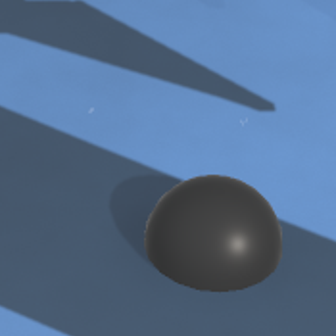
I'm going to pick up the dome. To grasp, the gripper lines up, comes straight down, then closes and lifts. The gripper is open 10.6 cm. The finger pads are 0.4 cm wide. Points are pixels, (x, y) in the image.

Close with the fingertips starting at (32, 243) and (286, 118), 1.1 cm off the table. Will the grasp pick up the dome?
No.
